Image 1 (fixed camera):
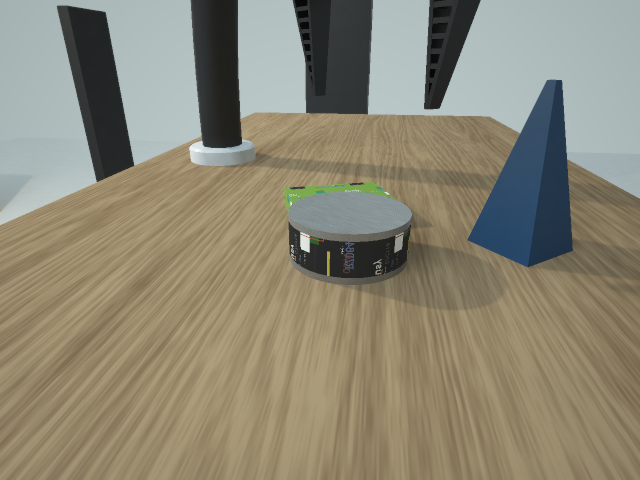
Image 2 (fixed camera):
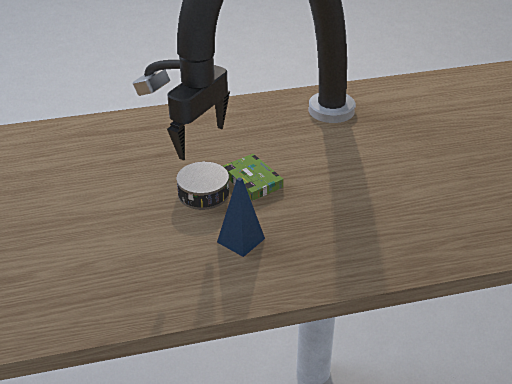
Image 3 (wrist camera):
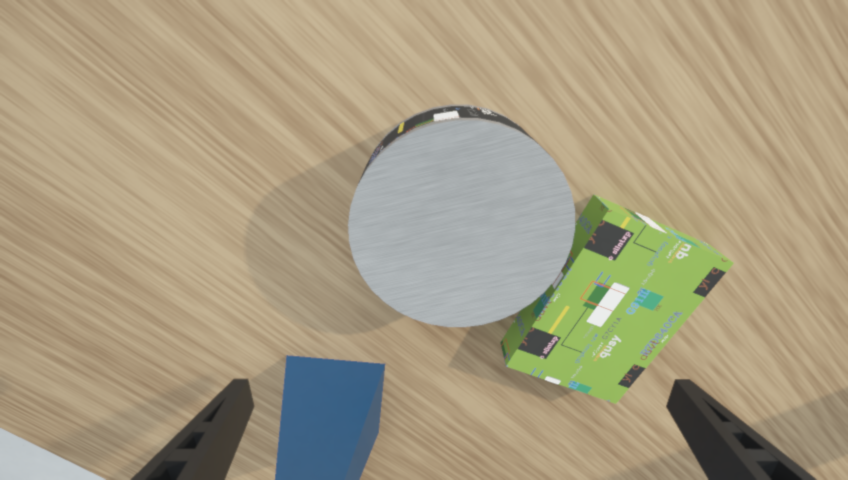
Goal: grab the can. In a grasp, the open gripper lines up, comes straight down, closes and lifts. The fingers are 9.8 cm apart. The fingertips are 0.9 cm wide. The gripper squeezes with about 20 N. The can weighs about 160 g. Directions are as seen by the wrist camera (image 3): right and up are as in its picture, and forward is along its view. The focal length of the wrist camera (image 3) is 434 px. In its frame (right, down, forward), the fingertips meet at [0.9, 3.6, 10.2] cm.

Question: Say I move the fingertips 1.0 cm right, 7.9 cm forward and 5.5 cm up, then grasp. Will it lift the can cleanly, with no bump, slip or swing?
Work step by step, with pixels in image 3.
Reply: Open fingertips: [351, 192] and [586, 193]
Their height above the table: 1.2 cm
Way in: clear.
The fingers overlap it by 2.3 cm from their tips.
Width at the pads: 8.4 cm
Once gripped, the pads press on it head-on.
Weight: about 160 g
Center of mass: [458, 217], 0.8 cm horizontally from the middle of where it's gripped
The pads can hold that.
Answer: Yes

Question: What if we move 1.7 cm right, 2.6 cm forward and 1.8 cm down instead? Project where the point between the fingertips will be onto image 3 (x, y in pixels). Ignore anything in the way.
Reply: [512, 422]

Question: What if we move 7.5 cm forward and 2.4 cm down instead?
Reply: [445, 386]

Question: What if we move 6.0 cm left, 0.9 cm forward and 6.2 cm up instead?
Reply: [221, 136]
